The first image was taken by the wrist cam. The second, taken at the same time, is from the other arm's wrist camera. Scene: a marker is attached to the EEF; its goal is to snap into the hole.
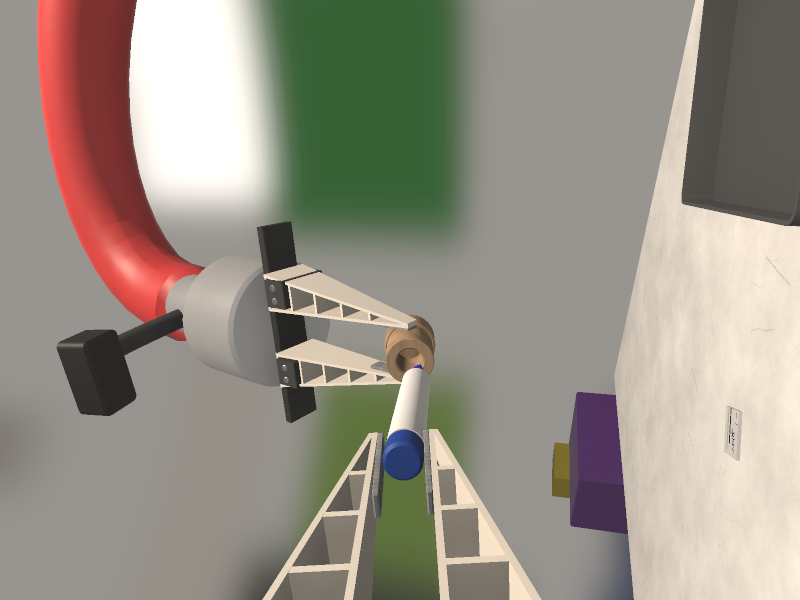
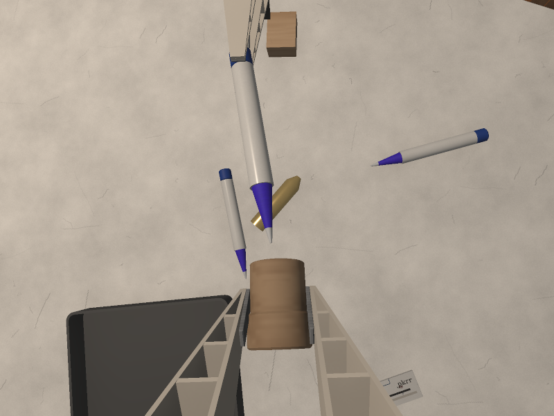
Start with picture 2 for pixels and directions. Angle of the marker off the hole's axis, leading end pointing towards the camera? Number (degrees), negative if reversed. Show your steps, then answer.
Leading end at (271, 242)
50 mm back along its center line: (255, 147)
If it were straight, that would be at (268, 148)
The difference has a component of 2.1 px towards the camera
At about 0.95 px/mm, that's 2.1 / 0.95 = 2.2 mm
Its back end leans asin(2.2 / 50) = 3° that way, so its leading end points away from the camera
=> -3
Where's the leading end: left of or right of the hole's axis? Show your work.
Leading end at (271, 242), hole at (277, 263)
Gap along the axis ≈ 11.1 mm
Pushed straight in, it lands at (271, 266)
Its miss has a component of 5.4 px left
Scale that way ≈ 2.18 px/mm
Offset = 5.4 / 2.18 = 2.5 mm
=> Left
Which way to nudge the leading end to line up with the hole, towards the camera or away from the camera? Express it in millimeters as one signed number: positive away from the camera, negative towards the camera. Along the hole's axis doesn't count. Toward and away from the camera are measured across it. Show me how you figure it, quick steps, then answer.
Picture 2: leading end at (271, 242), hole at (277, 263)
Picture 1: leading end at (419, 364), hole at (409, 361)
Let g be the gap along the axis, d the offset away from picture 2's camera, and s the offset to the right in picture 2
s ≈ -2.5 mm
In picture 2 it looks 9.9 mm out along the axis: 0.98 g - 0.19 d = 9.9
In picture 1 it looks 4.5 mm across the axis (right is positive): 0.99 d + 0.13 s = 4.5
Solving: g = 11.0 mm, d = 4.9 mm
=> -4.9
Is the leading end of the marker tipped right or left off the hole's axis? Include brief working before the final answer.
Leading end at (271, 242)
50 mm back along its center line: (255, 147)
If it were straight, that would be at (268, 148)
The difference has a component of 12.8 px left
At about 1.95 px/mm, that's 12.8 / 1.95 = 6.6 mm
Its back end leans asin(6.6 / 50) = 8° that way, so its leading end points right
=> Right
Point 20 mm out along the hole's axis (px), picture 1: (409, 377)
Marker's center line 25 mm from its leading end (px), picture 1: (416, 379)
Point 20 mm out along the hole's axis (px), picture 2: (275, 221)
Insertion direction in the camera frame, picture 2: [0.03, 0.95, -0.32]
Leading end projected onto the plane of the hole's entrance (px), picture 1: (418, 355)
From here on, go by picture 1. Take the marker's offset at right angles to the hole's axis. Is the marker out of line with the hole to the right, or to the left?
right
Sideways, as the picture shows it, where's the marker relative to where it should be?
Too far right
